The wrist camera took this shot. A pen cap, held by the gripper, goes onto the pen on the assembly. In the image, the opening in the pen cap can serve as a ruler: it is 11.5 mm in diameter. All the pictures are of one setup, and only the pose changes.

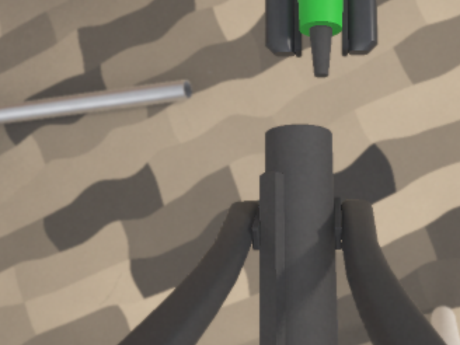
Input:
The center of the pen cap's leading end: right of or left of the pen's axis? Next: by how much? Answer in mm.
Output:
5 mm left

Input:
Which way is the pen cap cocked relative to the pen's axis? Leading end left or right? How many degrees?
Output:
1° left
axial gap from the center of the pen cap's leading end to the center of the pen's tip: 13 mm

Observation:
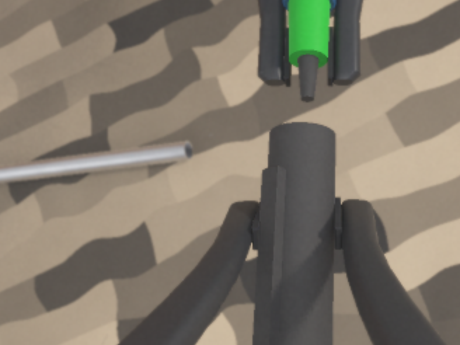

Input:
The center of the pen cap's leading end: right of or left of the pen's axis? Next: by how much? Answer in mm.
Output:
1 mm left

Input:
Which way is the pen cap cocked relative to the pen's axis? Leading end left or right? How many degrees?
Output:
1° right
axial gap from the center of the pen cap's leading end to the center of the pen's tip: 11 mm

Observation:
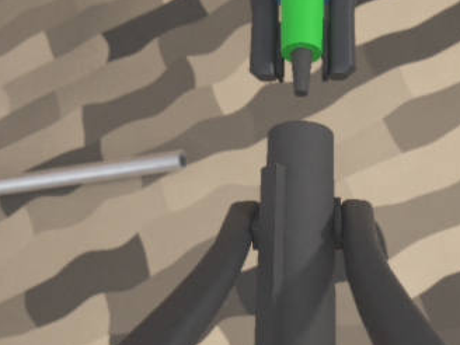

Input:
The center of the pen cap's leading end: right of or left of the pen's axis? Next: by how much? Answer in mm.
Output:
0 mm

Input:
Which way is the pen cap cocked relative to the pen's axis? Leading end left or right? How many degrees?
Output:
0°
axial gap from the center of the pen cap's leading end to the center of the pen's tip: 10 mm

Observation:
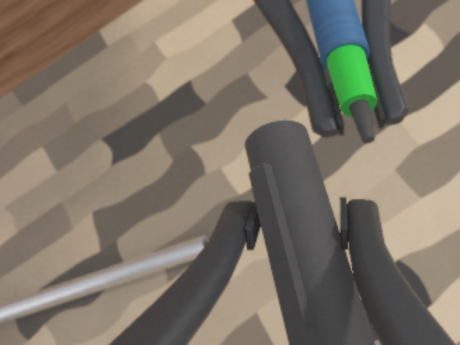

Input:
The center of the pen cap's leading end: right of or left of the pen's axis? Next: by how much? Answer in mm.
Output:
21 mm left

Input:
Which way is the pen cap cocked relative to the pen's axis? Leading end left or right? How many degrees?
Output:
5° left
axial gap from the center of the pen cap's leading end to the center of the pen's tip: 1 mm
